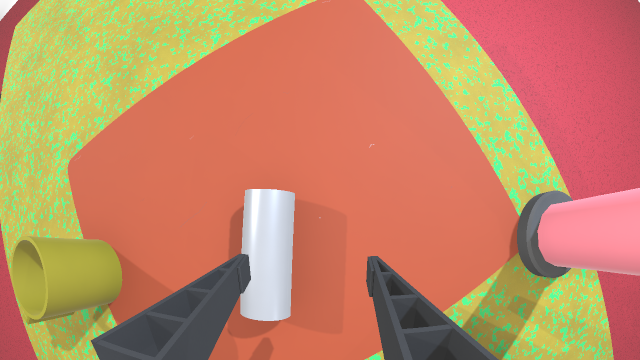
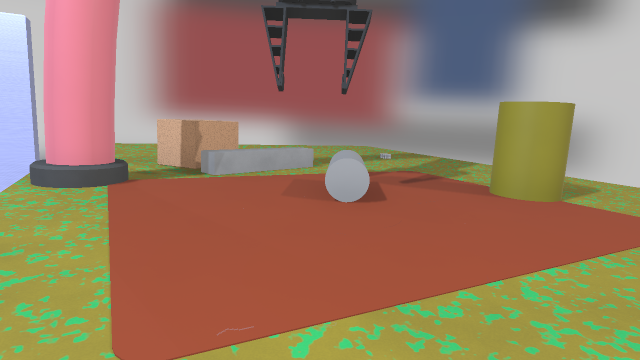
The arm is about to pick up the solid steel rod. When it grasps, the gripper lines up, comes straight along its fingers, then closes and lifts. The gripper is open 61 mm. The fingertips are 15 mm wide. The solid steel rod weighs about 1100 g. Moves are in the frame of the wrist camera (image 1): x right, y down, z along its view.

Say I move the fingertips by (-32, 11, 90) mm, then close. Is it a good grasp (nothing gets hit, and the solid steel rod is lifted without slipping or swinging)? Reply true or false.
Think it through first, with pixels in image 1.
Open fingertips: (239, 246) and (310, 248)
Their height above the table: 17 mm
Way in: clear.
The fingers overlap it by 29 mm from their tips.
Width at the pads: 41 mm
Once gripped, the pads press on it head-on.
Weight: about 1100 g
Center of mass: (266, 254)
The pads can hold that.
Answer: true
